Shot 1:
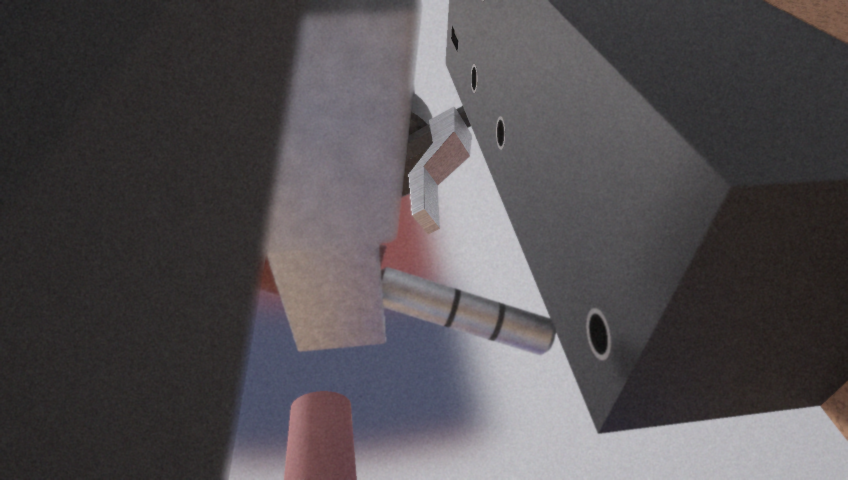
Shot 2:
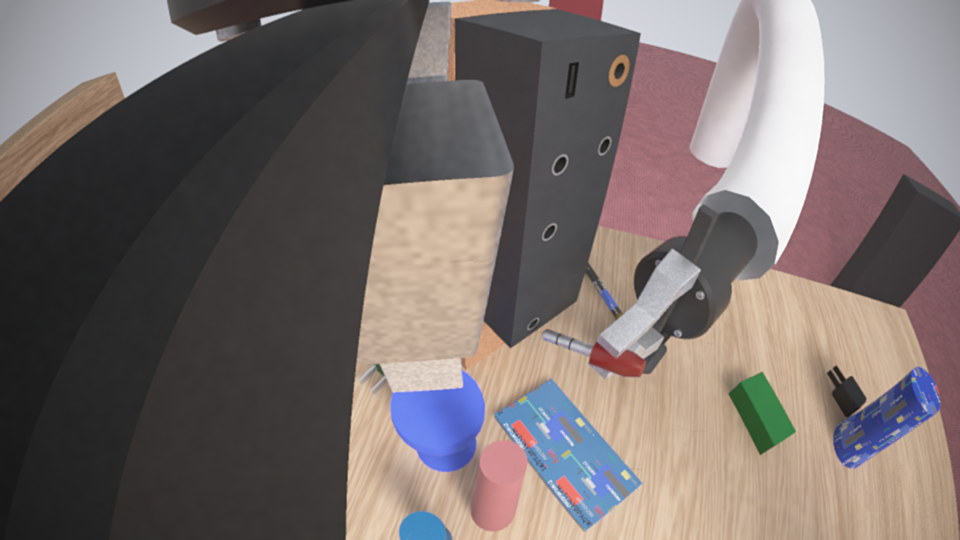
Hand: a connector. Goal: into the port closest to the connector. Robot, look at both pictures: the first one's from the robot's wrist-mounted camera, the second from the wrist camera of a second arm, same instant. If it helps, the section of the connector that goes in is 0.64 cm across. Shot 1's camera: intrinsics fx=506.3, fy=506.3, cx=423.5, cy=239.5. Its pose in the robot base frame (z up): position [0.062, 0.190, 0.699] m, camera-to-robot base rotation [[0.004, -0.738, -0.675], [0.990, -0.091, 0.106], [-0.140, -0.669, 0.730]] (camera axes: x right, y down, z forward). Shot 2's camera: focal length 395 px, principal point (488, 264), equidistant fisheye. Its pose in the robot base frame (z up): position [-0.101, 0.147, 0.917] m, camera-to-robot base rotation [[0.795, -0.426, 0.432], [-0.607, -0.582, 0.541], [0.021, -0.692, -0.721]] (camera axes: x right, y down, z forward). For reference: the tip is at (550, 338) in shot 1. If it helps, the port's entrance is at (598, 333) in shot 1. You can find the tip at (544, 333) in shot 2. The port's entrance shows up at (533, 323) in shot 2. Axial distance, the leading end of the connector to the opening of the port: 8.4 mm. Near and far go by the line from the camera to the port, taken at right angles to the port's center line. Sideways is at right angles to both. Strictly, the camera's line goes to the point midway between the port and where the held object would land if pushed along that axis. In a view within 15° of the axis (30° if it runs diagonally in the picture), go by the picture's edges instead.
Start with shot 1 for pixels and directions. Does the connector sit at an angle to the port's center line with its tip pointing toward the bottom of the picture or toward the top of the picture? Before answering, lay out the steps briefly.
Tip at (550, 338)
20 mm back along its center line: (434, 302)
If it were straight, that would be at (429, 350)
The difference has a component of 47.5 px toward the top of the picture
At about 6.31 px/mm, that's 47.5 / 6.31 = 7.5 mm
Its rear end leans asin(7.5 / 20) = 22° that way, so its tip points toward the bottom of the picture
Answer: Down
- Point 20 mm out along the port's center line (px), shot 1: (480, 345)
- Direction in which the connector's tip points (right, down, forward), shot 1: [0.95, 0.30, 0.05]
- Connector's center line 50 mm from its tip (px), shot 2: (632, 365)
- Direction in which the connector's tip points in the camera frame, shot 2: [-0.77, -0.22, 0.60]
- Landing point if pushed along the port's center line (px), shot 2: (533, 323)
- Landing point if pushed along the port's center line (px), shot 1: (598, 333)
